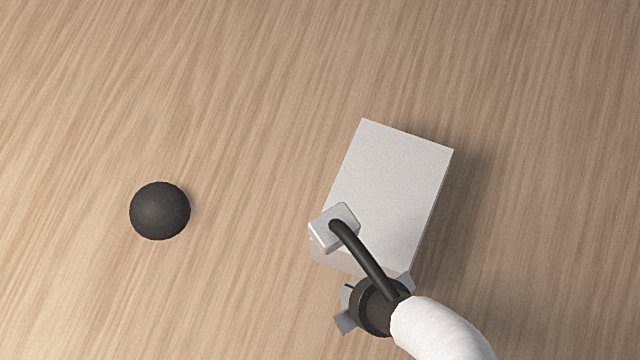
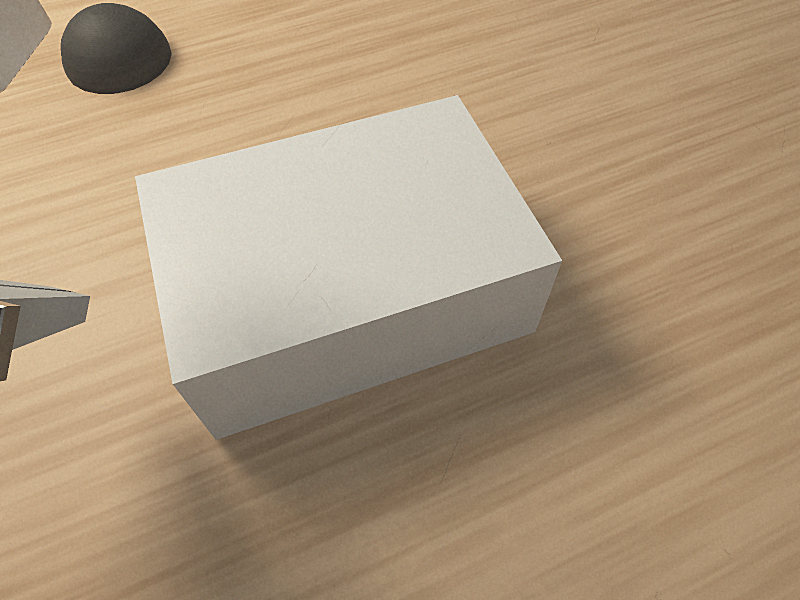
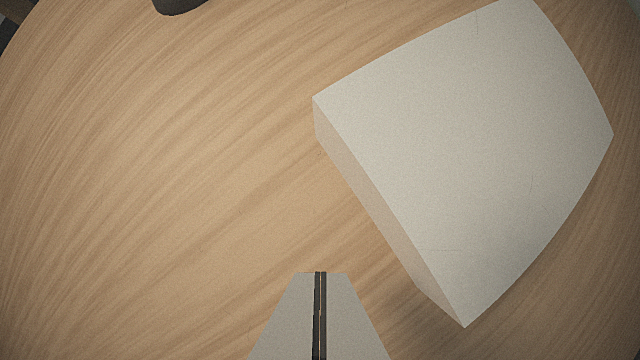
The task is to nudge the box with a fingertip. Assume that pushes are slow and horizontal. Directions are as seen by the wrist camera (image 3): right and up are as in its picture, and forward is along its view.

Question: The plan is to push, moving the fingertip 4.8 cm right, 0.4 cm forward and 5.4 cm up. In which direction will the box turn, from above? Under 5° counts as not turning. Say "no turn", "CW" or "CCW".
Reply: CW

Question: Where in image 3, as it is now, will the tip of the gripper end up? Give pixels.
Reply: (442, 133)

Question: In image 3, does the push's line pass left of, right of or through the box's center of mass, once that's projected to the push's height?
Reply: Left of it

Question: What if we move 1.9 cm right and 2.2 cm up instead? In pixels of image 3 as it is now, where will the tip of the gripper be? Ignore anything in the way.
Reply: (375, 220)

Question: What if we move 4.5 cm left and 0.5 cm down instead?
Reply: (204, 284)

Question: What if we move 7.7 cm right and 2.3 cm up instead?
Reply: (504, 211)

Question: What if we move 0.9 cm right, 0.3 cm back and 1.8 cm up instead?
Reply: (348, 232)

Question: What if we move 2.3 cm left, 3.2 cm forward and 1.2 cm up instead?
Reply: (272, 230)
